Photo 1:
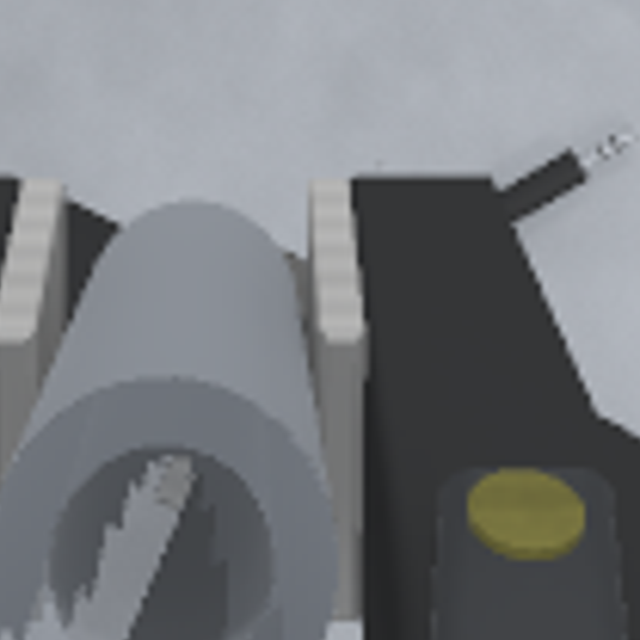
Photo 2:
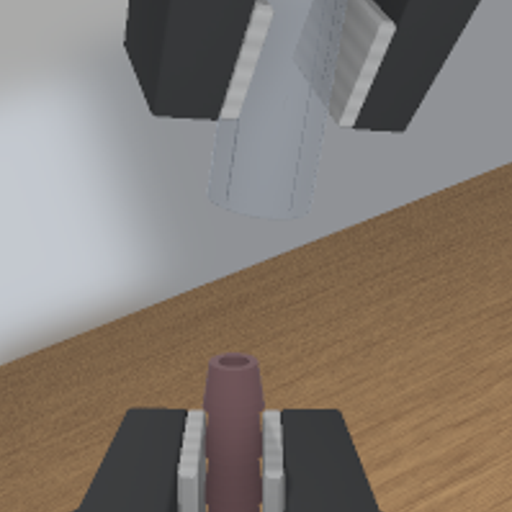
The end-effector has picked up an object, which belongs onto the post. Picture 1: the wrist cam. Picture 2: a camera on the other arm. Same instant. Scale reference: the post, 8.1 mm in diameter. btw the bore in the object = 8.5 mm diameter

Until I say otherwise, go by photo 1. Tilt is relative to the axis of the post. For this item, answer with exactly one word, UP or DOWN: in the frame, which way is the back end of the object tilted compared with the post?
DOWN
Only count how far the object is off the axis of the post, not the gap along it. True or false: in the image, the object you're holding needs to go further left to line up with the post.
True
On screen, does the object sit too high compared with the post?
Yes
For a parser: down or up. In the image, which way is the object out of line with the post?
up
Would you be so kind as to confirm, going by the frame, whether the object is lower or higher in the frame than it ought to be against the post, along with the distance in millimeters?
Higher, 1 mm
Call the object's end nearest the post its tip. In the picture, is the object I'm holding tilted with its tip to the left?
Yes
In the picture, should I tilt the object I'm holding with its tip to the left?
No
